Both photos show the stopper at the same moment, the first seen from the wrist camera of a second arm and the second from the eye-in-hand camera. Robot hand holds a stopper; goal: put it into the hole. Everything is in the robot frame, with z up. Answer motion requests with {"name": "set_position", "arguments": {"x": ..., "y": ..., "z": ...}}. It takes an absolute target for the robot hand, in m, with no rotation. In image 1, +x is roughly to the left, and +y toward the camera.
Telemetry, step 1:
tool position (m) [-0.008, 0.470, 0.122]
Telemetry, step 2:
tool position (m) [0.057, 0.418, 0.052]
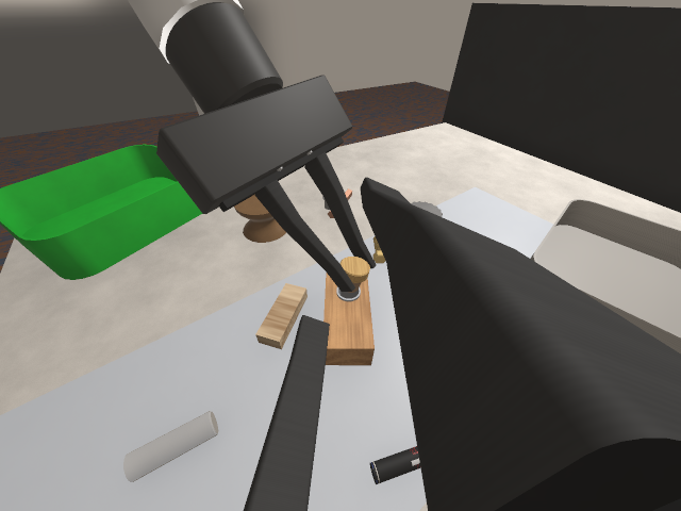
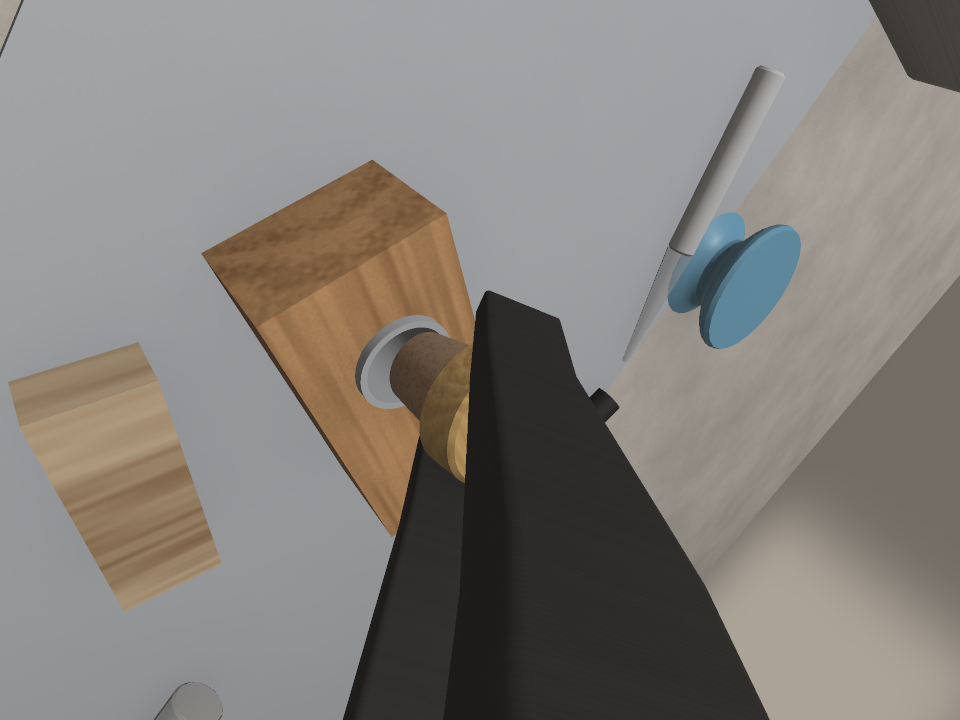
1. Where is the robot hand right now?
[0.057, 0.418, 0.052]
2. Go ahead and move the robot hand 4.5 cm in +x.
{"name": "set_position", "arguments": {"x": 0.102, "y": 0.418, "z": 0.052}}
